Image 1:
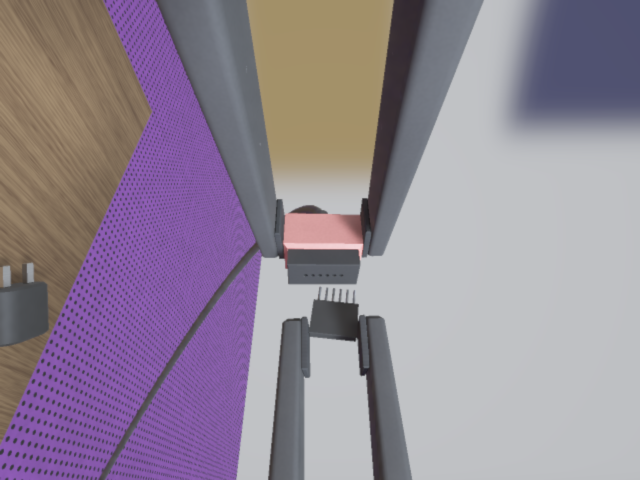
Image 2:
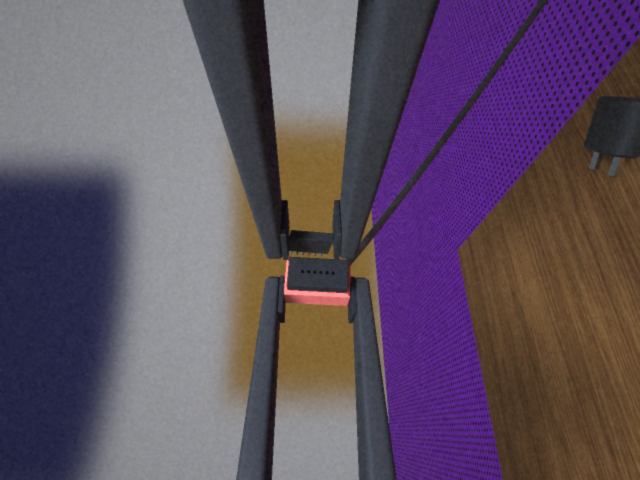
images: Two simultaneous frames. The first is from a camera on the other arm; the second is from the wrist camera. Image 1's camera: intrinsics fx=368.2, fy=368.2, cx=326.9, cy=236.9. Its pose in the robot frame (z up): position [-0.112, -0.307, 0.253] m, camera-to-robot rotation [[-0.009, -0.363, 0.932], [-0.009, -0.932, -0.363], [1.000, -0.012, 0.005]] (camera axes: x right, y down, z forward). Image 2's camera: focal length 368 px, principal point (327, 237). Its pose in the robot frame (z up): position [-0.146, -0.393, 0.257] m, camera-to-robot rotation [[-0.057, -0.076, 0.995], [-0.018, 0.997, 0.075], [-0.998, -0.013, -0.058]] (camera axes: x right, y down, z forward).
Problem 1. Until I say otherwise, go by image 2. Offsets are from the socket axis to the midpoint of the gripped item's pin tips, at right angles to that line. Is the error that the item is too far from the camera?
Yes

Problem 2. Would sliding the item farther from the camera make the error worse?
Yes

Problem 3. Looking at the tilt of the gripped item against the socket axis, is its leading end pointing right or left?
Left

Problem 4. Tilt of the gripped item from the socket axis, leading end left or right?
Left

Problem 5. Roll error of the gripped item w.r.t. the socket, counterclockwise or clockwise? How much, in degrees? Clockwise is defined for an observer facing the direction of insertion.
Counterclockwise, 2°
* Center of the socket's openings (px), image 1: (323, 275)
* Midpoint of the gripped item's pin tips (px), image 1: (337, 289)
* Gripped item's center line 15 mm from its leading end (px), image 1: (333, 326)
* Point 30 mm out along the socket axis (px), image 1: (325, 357)
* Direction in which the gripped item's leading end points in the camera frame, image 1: [0.11, -0.76, 0.64]
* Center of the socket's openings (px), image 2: (318, 272)
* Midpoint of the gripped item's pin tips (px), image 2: (305, 254)
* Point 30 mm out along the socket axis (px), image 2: (320, 243)
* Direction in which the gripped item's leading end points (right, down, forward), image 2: [-0.18, 0.40, 0.90]
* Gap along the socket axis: 1.1 mm
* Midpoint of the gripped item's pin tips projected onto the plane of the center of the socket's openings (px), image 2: (306, 255)
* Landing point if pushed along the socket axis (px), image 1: (337, 286)

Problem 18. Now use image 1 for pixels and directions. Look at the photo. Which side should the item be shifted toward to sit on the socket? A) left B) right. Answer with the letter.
A

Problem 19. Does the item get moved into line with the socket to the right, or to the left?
left
